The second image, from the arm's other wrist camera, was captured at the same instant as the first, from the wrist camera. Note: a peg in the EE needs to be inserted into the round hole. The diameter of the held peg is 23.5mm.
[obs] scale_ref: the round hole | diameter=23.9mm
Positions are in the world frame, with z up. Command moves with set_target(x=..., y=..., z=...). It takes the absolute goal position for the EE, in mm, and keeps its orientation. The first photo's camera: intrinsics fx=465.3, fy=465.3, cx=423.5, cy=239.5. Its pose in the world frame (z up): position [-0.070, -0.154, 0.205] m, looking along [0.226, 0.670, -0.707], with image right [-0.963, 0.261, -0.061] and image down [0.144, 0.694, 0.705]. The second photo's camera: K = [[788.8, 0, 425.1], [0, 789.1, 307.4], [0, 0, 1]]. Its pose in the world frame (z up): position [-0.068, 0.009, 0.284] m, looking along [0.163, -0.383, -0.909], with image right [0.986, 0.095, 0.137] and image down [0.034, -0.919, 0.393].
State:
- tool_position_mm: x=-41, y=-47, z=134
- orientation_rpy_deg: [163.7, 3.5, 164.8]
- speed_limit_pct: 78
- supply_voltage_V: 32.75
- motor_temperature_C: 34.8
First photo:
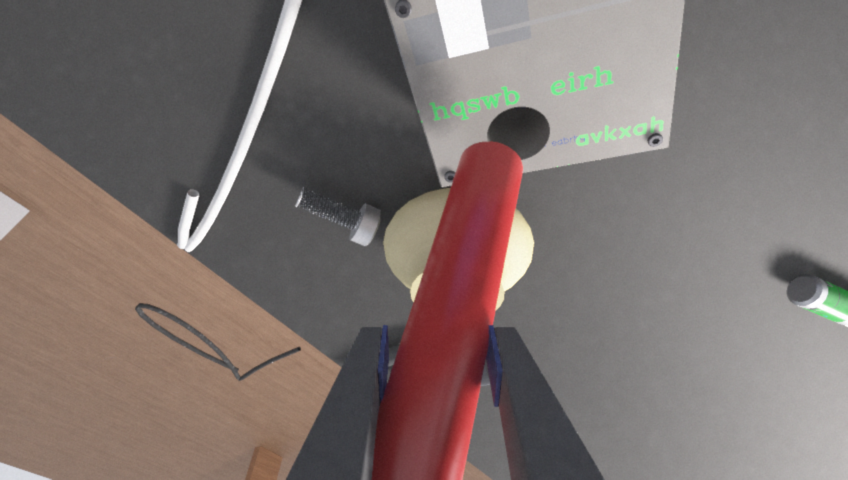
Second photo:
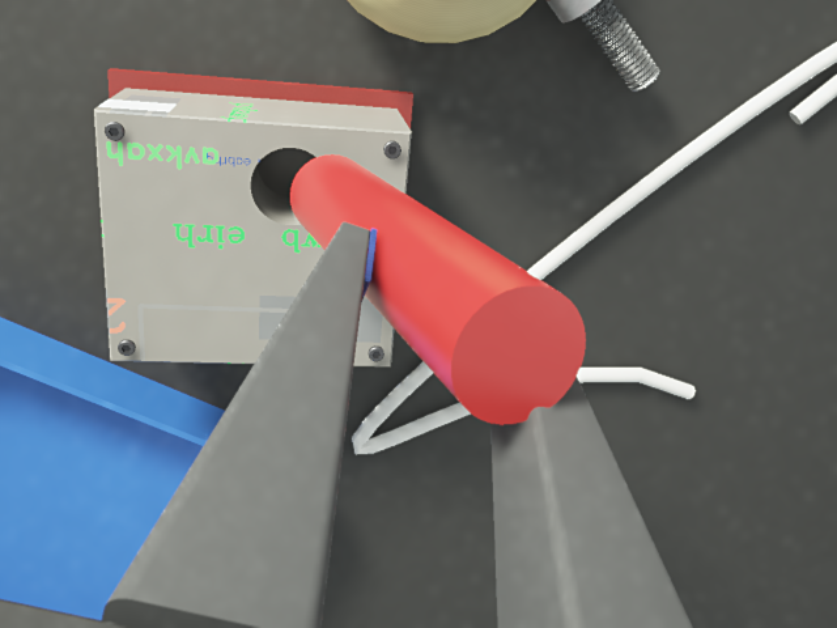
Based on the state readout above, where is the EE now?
x=-41, y=-47, z=134
